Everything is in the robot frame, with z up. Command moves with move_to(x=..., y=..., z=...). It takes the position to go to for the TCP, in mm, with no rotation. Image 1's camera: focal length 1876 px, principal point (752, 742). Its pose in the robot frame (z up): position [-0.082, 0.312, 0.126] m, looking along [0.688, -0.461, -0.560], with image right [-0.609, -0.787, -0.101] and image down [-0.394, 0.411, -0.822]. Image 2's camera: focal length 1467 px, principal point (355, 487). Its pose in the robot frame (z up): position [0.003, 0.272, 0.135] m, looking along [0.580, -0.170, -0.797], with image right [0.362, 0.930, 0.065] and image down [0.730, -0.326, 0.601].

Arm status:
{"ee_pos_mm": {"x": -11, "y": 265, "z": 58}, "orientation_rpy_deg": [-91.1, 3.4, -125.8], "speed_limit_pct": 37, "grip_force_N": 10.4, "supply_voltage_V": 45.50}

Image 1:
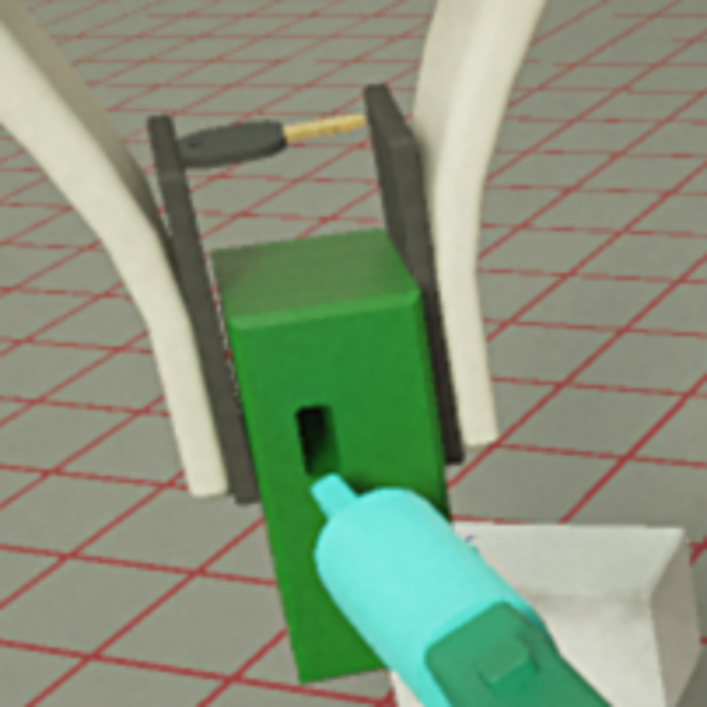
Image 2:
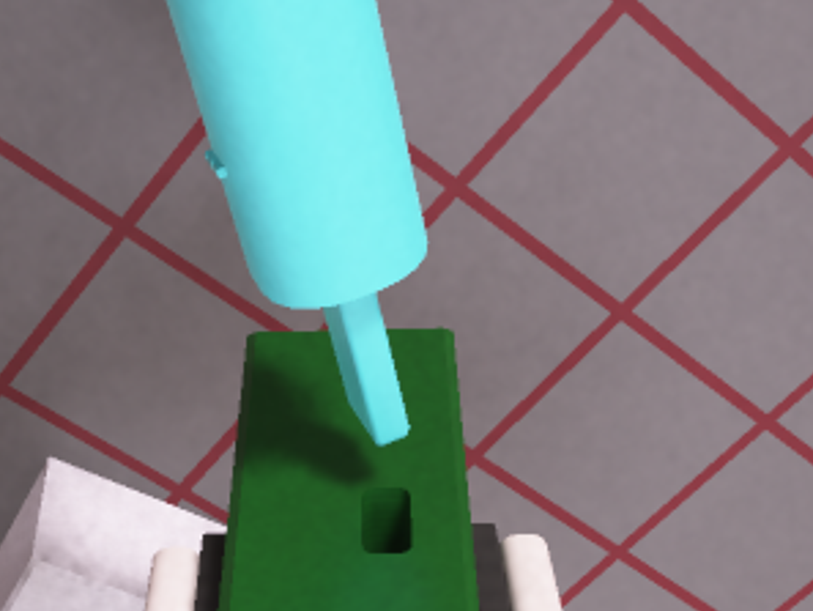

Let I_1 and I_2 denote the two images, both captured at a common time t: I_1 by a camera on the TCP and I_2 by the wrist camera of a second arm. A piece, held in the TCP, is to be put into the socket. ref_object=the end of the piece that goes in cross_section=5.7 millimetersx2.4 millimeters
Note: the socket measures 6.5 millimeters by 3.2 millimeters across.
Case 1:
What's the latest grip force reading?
10.4 N

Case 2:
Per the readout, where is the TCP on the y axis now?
265
